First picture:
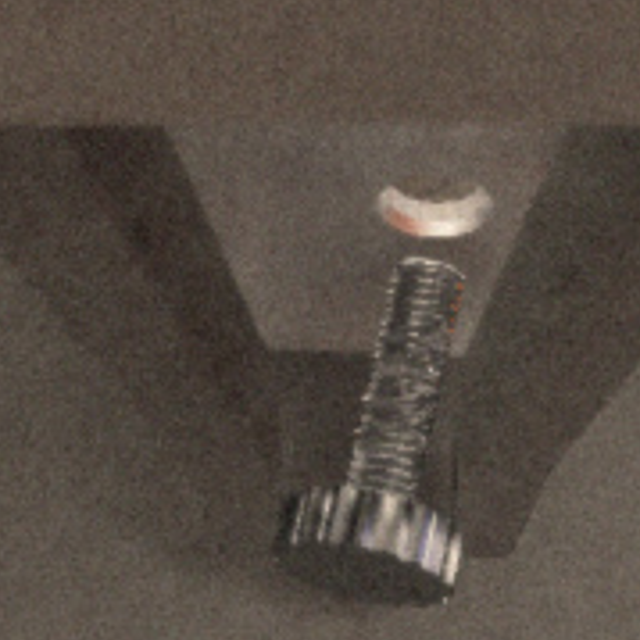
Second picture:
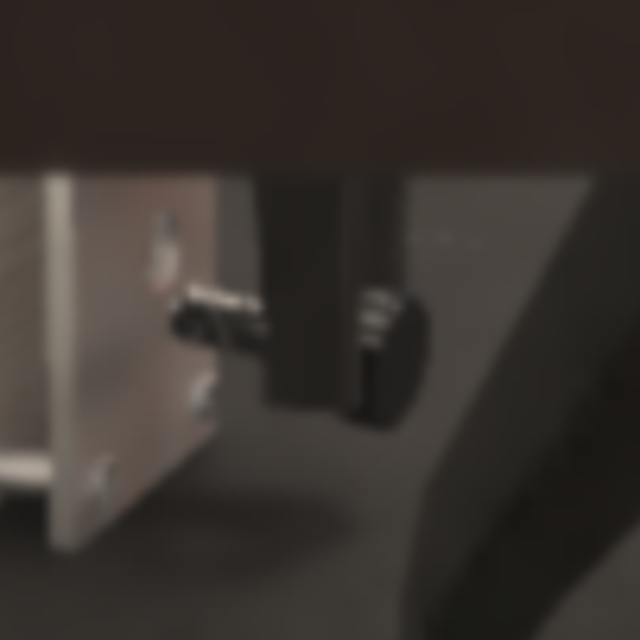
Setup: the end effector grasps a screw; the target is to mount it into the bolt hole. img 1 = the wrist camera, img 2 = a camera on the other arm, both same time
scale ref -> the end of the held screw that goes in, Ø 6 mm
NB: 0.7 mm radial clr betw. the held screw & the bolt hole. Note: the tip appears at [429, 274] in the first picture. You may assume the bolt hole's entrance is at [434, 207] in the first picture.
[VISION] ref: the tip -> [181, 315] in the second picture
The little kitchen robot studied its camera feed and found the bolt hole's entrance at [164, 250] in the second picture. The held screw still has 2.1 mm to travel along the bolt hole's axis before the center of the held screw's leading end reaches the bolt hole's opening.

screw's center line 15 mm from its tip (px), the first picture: [391, 443]
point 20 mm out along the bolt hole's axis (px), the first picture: [425, 439]
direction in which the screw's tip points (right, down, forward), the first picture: [0.21, -0.93, 0.31]
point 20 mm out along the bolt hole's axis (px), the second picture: [343, 267]
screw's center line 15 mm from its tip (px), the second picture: [306, 342]
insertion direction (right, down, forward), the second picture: [-0.93, -0.14, 0.33]
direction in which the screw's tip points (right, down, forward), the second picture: [-0.86, -0.26, 0.44]
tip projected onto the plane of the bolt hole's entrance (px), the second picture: [163, 313]
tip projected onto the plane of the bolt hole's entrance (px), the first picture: [430, 251]

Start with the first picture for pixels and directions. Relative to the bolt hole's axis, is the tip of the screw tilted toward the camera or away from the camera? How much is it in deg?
3° toward

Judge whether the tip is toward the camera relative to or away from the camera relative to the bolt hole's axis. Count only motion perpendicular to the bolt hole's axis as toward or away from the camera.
away

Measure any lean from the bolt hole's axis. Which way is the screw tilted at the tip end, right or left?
Right

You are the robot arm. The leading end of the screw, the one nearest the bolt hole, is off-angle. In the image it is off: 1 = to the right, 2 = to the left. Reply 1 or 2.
1
